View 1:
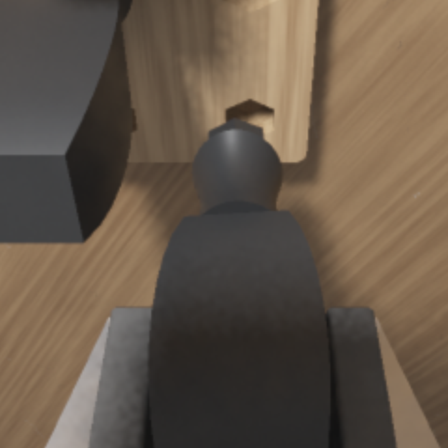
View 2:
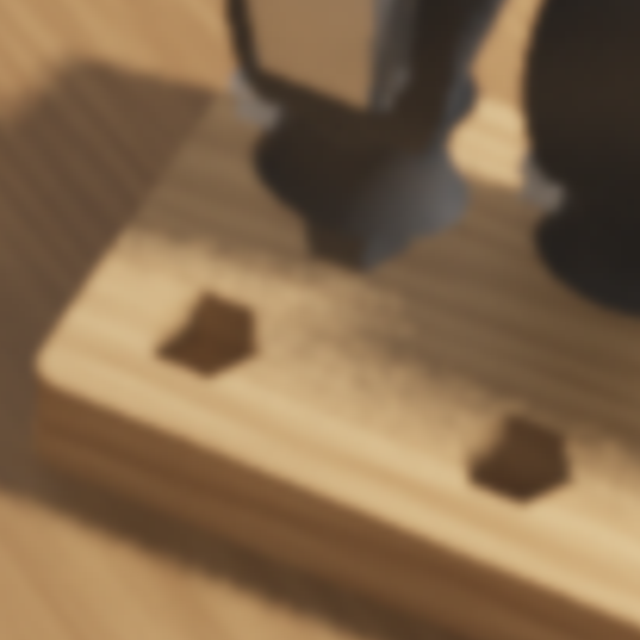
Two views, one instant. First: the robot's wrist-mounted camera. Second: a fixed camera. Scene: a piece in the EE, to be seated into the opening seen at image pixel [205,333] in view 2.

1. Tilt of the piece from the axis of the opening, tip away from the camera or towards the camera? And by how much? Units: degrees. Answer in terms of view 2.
1° away
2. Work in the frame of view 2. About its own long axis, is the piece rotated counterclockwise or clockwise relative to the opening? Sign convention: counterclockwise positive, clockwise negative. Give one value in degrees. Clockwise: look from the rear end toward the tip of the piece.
3
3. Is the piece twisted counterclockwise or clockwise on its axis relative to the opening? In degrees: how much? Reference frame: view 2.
3° counterclockwise
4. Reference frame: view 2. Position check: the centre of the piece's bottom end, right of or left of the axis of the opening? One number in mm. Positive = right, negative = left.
14
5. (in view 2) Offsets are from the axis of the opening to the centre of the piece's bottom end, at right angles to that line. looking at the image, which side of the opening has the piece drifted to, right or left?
right
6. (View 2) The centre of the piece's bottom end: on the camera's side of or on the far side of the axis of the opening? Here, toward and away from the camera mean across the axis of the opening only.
camera's side
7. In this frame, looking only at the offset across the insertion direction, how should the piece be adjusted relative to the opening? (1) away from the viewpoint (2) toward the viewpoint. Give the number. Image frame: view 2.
1
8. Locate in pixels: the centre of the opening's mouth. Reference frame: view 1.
(249, 119)
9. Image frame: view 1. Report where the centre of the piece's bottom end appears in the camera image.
(236, 139)
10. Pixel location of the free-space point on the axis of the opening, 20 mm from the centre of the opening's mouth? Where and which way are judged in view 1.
(250, 191)
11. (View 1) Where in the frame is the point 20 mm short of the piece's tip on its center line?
(239, 231)
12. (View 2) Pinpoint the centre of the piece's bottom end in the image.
(354, 233)
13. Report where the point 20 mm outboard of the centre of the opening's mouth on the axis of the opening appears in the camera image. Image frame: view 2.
(217, 199)
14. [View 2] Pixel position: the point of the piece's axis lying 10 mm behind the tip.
(360, 165)
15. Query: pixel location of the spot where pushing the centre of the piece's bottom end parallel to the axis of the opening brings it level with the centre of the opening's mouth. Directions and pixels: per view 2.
(339, 365)
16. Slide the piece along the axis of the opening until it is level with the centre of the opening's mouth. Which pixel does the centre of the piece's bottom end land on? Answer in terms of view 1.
(237, 71)
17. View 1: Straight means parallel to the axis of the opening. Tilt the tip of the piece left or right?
Right
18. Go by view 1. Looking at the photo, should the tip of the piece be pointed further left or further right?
It should be pointed further right.
